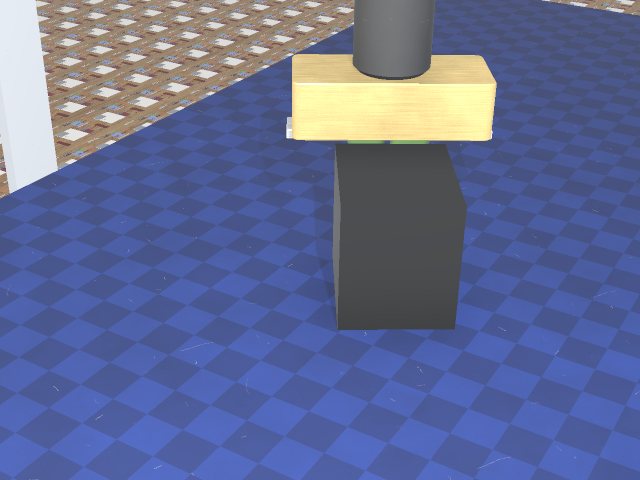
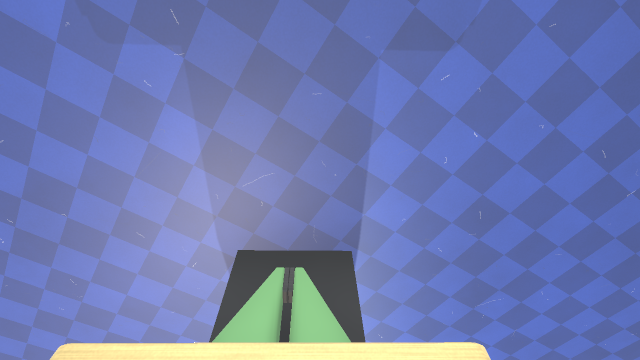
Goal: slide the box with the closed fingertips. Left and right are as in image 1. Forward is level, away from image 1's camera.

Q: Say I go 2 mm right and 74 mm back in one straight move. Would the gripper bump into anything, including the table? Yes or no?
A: Yes
